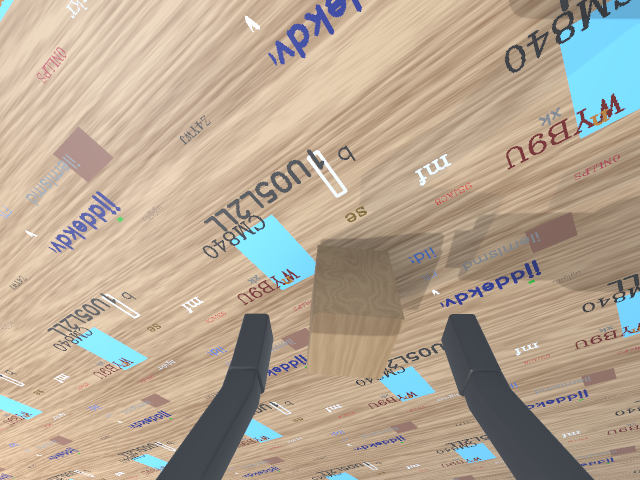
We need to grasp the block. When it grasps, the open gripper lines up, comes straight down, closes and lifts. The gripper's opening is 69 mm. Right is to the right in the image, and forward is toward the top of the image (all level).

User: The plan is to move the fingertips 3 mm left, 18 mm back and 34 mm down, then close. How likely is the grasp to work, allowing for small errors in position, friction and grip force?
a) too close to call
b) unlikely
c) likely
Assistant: c

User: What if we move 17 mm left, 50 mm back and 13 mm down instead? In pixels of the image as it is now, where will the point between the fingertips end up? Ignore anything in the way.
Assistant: (316, 366)

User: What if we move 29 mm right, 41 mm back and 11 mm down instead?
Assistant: (406, 363)

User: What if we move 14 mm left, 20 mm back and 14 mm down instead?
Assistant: (323, 328)
